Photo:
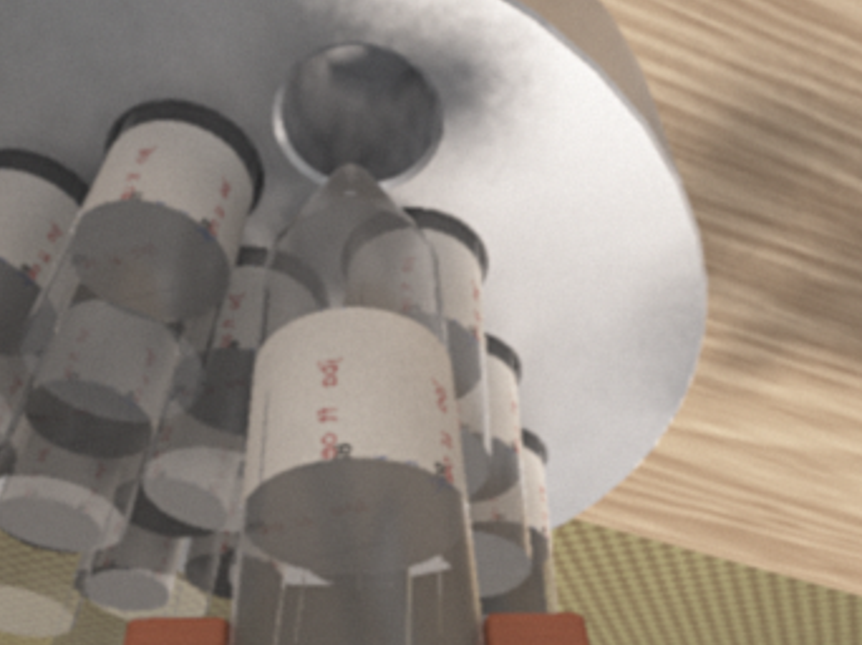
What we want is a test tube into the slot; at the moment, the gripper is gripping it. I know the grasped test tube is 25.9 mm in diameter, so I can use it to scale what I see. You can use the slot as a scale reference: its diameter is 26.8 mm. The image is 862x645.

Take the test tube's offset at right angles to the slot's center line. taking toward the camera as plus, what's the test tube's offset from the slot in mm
-6 mm
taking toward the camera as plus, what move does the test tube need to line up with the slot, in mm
+6 mm
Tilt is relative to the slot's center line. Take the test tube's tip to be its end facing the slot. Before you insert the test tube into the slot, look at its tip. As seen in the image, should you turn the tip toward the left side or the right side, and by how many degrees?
The right side, 4.8 degrees
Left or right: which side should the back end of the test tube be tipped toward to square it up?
Left
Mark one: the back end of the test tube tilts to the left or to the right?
right
